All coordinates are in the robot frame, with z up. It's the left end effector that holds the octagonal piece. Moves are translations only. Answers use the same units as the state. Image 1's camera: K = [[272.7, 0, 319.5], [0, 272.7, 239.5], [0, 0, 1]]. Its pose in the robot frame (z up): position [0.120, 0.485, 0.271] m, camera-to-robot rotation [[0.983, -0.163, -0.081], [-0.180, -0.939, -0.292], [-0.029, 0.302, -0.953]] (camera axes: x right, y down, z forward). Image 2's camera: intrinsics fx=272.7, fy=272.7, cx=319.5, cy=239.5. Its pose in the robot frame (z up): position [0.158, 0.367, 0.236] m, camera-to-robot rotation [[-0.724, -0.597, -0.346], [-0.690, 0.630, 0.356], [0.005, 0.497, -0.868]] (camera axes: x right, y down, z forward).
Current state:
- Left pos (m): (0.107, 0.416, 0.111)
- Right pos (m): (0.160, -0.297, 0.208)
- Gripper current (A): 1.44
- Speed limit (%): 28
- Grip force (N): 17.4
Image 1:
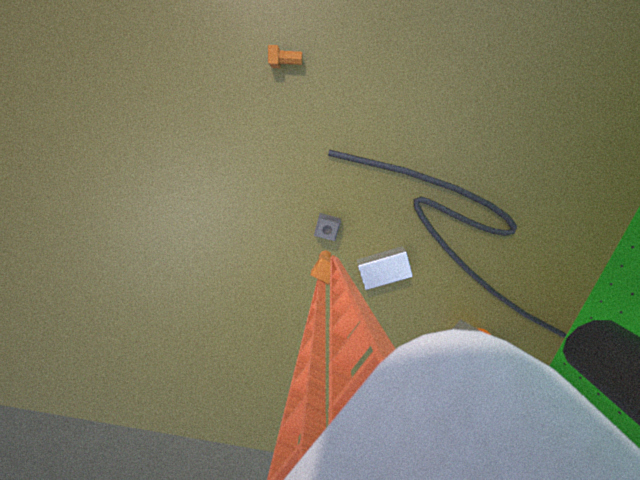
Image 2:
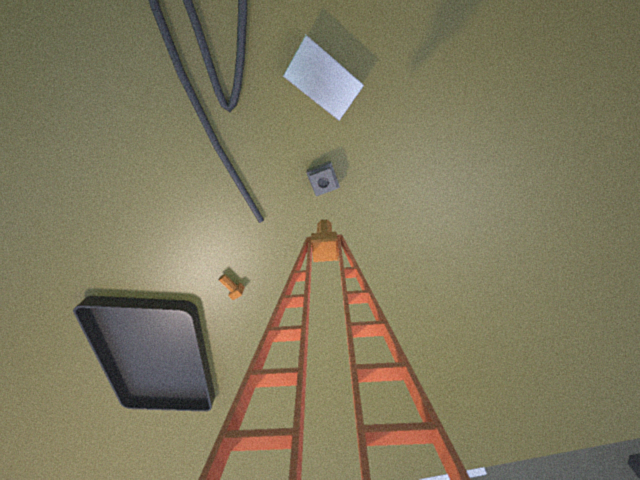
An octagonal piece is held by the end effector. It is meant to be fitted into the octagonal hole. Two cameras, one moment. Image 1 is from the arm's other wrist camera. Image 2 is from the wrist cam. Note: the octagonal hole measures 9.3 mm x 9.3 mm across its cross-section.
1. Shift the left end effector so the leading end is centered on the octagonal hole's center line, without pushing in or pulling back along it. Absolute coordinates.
(0.108, 0.414, 0.111)

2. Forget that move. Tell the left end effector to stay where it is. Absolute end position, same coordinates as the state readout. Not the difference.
(0.107, 0.416, 0.111)
